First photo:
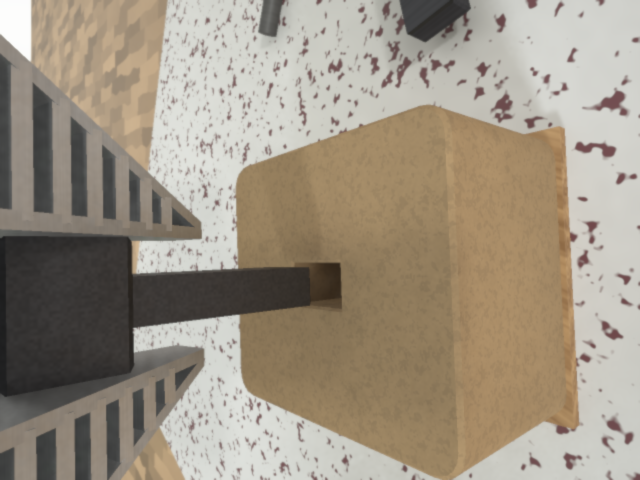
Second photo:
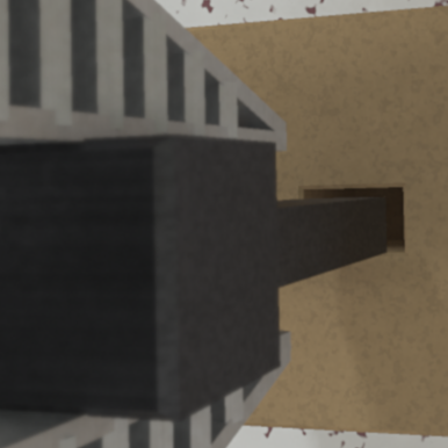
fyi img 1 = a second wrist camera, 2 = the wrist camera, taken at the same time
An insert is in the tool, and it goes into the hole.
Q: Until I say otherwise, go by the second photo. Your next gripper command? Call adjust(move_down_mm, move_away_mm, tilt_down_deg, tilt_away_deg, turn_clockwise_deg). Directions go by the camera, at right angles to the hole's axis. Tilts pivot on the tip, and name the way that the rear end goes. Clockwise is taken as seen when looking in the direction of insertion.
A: adjust(-0.4, 0.7, 0, -1, 0)
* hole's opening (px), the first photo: [314, 284]
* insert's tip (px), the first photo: [290, 284]
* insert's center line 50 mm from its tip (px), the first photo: [20, 307]
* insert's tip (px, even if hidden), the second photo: [340, 225]
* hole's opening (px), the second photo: [351, 220]
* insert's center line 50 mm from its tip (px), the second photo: [81, 272]
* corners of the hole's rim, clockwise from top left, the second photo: [301, 189], [402, 186], [403, 252], [302, 253]
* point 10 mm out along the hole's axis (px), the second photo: [325, 224]
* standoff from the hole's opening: 6.2 mm
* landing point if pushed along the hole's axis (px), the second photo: [356, 222]
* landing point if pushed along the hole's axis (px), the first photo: [312, 283]
